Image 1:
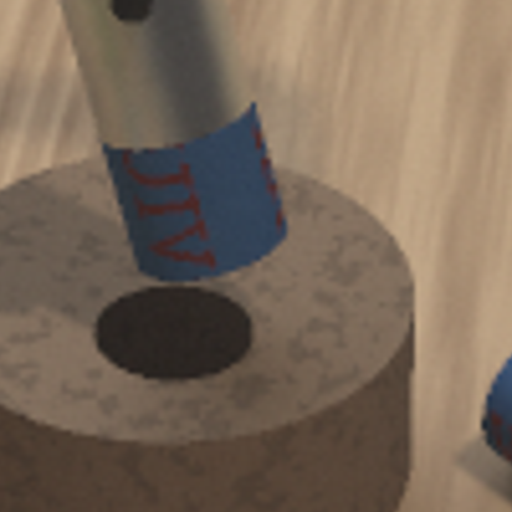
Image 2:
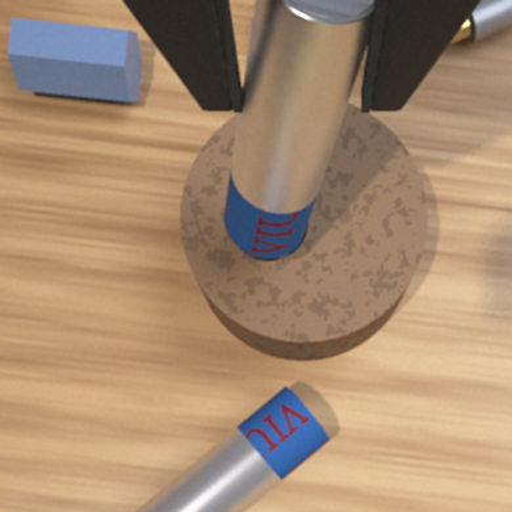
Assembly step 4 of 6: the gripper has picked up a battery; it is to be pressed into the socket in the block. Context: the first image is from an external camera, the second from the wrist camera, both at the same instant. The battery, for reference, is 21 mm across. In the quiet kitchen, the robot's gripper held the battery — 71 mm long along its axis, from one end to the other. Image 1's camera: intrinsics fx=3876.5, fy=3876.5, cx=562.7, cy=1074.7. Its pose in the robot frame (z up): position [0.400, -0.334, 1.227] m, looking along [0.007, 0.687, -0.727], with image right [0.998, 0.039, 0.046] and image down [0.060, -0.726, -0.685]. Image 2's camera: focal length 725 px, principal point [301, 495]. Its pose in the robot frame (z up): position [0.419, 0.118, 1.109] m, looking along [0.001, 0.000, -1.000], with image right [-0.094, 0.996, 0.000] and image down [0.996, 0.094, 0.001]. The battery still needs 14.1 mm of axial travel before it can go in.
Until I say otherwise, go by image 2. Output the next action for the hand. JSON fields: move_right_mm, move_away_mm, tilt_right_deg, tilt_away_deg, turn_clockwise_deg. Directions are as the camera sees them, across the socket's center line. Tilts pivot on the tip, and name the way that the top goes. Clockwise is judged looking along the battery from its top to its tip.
{"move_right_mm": 1.1, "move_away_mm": 5.5, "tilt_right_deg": -13, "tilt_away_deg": -13, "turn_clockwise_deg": 0}
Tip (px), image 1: [212, 247]
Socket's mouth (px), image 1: [174, 332]
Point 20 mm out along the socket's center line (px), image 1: [170, 208]
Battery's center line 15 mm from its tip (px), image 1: [183, 144]
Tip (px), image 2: [264, 222]
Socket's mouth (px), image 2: [268, 221]
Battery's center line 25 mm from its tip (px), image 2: [280, 156]
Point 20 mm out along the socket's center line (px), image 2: [264, 191]
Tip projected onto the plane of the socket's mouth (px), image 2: [267, 241]
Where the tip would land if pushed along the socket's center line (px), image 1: [214, 334]

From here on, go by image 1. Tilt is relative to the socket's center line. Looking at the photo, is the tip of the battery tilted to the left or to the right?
To the right.

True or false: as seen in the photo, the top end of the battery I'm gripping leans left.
True
